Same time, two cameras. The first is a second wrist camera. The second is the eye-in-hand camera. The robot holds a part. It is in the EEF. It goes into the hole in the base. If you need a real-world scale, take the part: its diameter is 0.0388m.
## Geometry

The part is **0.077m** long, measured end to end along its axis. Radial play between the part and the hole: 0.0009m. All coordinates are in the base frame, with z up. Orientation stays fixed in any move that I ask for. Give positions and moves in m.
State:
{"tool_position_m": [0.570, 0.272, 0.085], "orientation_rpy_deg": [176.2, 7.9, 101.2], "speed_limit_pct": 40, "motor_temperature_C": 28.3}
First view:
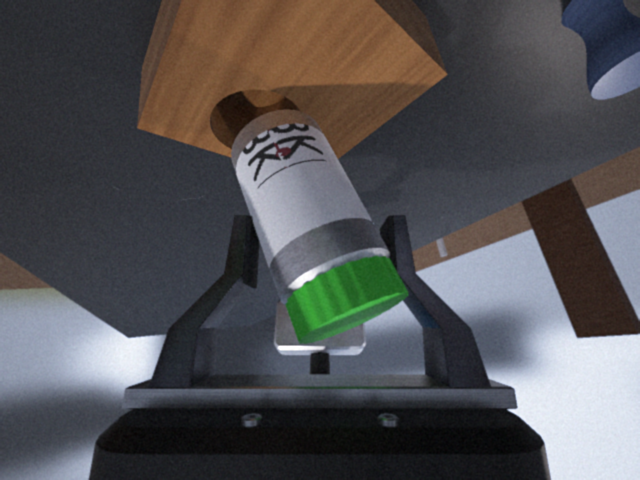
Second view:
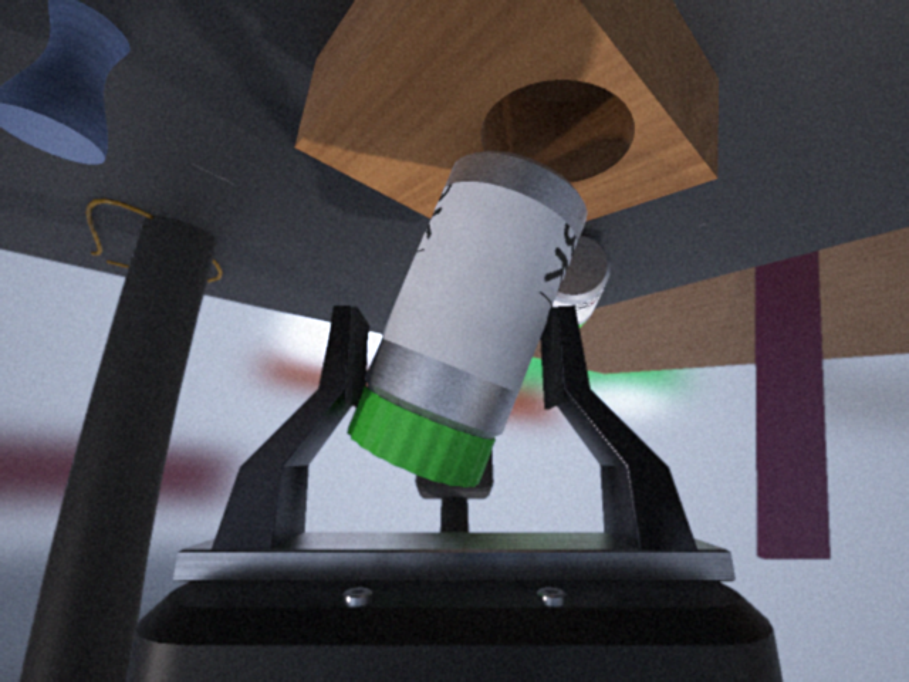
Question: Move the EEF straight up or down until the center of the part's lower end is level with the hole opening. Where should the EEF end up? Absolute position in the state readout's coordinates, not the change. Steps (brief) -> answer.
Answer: Now at [0.570, 0.272, 0.085]
Move by [0.000, 0.000, -0.014]
x: 0.570 + 0.000 = 0.570
y: 0.272 + 0.000 = 0.272
z: 0.085 - 0.014 = 0.071
So: [0.570, 0.272, 0.071]
